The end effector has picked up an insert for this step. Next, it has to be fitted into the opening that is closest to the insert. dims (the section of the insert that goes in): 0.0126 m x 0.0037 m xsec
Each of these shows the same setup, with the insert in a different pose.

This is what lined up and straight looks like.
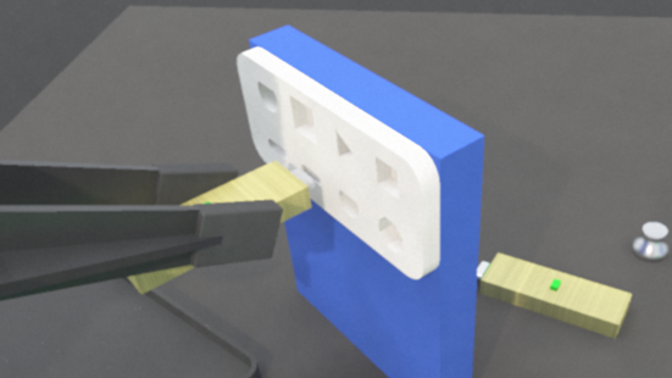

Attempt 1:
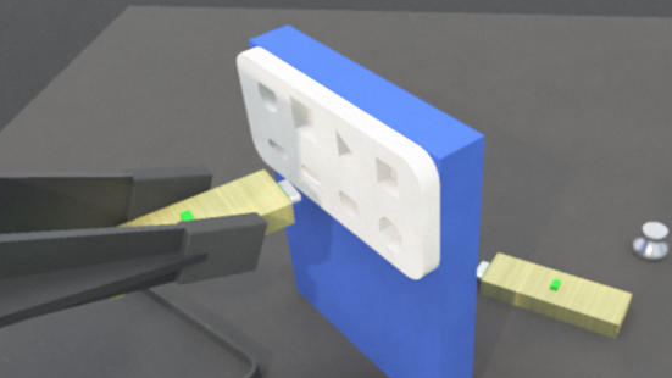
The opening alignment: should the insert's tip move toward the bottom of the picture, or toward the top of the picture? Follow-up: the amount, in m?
0.0023 m up
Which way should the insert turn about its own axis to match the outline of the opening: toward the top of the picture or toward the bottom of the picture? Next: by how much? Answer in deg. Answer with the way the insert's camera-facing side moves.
4 deg up
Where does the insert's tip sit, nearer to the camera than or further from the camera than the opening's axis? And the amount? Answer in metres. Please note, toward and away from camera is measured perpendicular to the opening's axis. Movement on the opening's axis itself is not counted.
0.0035 m nearer
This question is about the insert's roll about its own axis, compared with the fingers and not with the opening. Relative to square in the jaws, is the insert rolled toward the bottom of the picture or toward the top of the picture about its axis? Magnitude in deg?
0 deg
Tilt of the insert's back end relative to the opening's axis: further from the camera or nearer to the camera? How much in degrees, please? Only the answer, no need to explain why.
5 deg further
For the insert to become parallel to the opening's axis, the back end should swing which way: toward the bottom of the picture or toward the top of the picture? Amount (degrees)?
4 deg down
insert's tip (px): (293, 190)
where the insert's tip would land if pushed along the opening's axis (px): (317, 178)
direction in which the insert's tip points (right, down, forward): [0.84, -0.40, 0.35]
